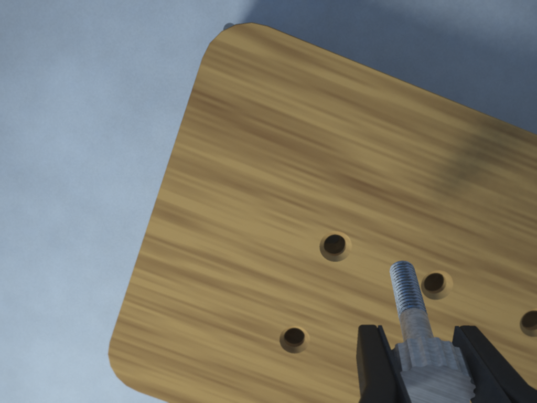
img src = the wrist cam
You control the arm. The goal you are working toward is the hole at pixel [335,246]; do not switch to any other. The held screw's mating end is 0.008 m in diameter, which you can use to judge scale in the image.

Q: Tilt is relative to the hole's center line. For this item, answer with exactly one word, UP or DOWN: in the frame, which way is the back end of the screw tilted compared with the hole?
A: DOWN
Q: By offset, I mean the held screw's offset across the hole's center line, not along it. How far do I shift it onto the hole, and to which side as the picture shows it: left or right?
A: 18 mm to the left
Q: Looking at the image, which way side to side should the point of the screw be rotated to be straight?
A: Left
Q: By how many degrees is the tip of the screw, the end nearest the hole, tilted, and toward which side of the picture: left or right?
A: 6° to the right
